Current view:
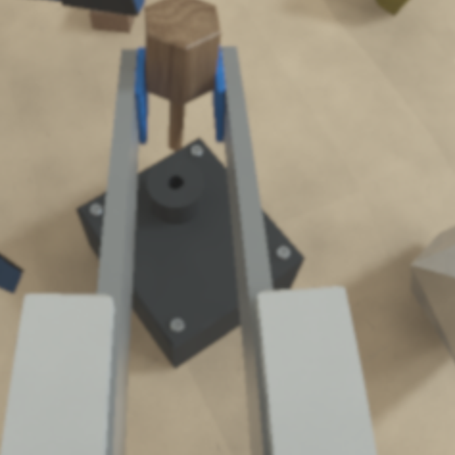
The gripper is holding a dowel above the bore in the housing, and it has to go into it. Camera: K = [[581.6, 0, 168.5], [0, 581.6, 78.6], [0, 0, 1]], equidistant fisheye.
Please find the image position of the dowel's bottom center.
[175, 145]
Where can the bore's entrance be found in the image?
[175, 182]
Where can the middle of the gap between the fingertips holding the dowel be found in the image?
[179, 72]
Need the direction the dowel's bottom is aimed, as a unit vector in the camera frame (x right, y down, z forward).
[-0.03, 0.67, 0.74]
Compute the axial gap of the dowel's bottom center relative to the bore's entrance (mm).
27.3 mm
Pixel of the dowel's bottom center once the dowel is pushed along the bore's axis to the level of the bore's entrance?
[177, 191]
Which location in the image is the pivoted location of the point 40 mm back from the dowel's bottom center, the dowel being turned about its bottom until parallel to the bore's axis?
[171, 48]
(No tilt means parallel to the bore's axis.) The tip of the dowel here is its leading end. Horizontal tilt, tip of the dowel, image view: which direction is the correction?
Right
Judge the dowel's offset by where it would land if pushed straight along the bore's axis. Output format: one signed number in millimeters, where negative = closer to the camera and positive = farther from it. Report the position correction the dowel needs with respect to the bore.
3.6
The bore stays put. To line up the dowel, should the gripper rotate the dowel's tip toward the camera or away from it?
Rotate the tip 2° away from the camera.
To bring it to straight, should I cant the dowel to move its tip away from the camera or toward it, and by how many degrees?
Tip away from the camera, 2°
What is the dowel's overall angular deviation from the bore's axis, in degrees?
4°
